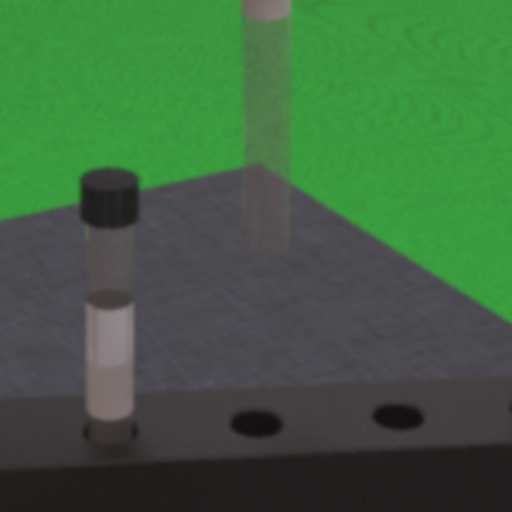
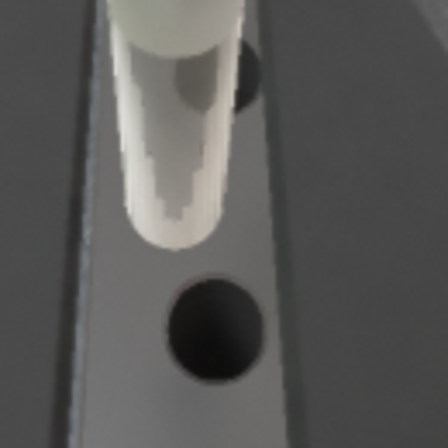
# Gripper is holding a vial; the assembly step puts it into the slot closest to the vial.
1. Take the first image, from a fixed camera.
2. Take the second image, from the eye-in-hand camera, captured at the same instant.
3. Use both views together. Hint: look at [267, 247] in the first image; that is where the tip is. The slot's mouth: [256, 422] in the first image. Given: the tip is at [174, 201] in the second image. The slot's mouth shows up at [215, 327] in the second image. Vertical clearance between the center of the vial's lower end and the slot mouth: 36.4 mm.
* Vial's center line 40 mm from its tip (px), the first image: [266, 48]
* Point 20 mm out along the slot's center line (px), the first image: [260, 332]
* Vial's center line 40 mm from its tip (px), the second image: [175, 32]
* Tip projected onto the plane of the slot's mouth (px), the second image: [183, 313]
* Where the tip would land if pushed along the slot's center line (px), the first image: [260, 412]
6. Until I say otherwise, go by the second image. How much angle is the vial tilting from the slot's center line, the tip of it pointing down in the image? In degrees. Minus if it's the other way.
-3.0
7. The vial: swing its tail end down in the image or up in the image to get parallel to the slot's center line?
Up
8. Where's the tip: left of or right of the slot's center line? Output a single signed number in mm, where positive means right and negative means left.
-3.4
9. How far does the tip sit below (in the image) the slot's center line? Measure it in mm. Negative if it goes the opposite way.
-1.4
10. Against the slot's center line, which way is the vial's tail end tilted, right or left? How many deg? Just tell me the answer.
Right, 1.6°
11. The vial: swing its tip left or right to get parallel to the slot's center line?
Right
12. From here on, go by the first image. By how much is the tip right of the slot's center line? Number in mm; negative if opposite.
0.7
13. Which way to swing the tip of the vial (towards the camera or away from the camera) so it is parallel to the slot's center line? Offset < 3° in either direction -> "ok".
ok
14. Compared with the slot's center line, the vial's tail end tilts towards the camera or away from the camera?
Towards
